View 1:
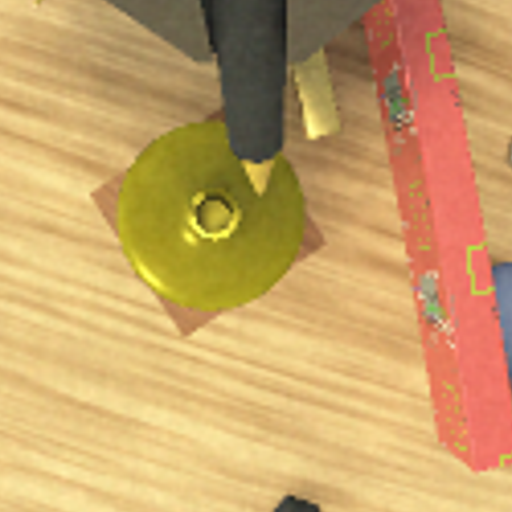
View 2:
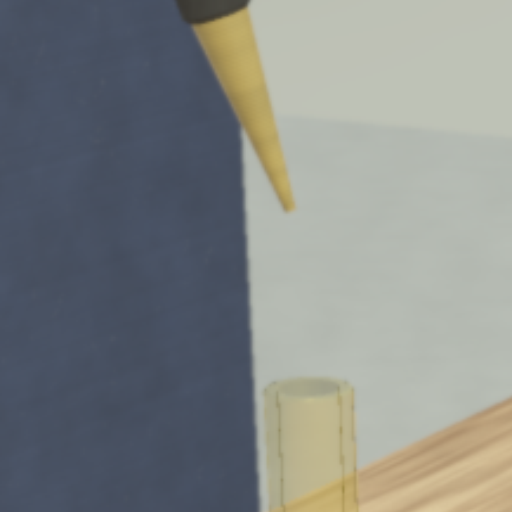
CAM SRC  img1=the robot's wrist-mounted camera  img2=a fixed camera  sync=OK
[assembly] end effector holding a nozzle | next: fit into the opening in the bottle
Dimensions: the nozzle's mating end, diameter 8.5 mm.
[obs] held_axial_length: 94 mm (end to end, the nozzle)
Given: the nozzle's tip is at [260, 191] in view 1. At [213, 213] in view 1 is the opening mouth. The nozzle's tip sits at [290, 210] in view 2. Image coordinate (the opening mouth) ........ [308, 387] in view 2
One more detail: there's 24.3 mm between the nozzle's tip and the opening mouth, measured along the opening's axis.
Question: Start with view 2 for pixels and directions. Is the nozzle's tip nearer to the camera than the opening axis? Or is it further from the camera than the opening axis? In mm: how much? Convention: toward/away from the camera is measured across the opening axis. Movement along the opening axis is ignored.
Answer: further, 11 mm
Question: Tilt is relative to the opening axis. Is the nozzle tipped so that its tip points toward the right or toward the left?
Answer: Its tip points toward the right.
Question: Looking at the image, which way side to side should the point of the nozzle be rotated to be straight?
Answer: Left
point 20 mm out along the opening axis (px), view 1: [215, 211]
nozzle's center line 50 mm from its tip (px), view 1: [253, 94]
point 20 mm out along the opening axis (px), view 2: [302, 254]
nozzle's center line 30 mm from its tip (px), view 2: [220, 17]
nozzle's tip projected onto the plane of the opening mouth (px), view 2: [297, 369]
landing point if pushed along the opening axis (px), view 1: [253, 195]
